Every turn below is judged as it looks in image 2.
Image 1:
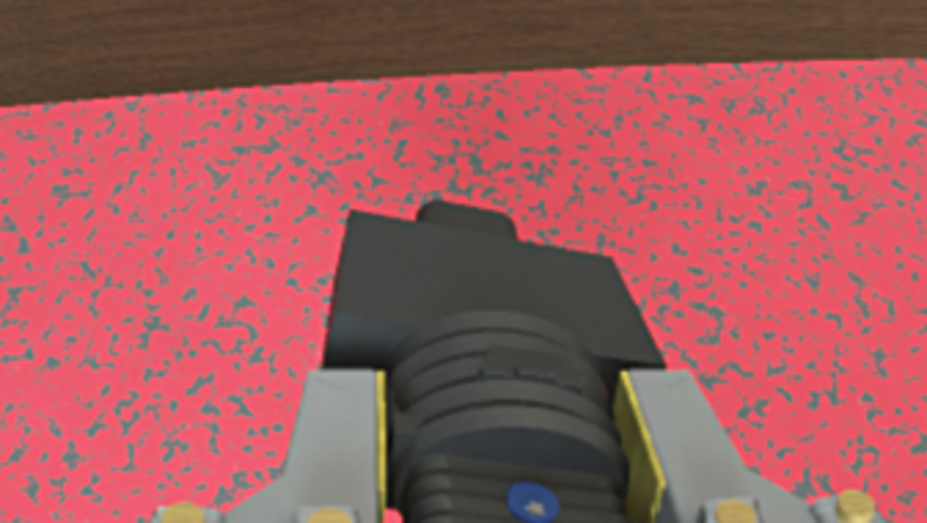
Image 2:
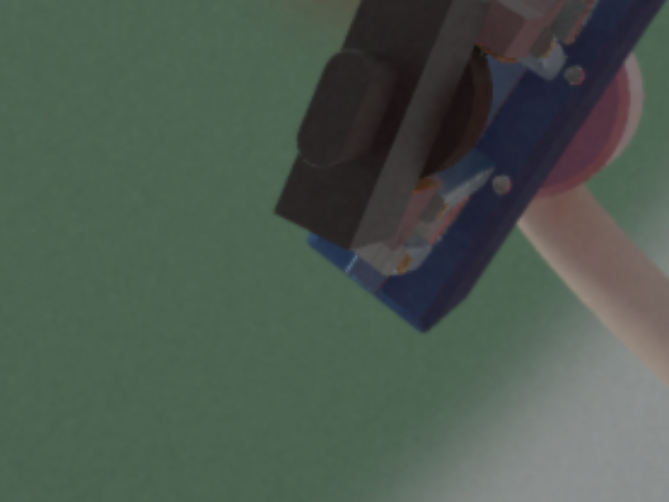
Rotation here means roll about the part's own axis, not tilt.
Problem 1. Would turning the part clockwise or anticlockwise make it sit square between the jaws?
Clockwise
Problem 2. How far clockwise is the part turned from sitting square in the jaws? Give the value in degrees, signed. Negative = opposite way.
-10.7
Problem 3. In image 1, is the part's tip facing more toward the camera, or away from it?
Away
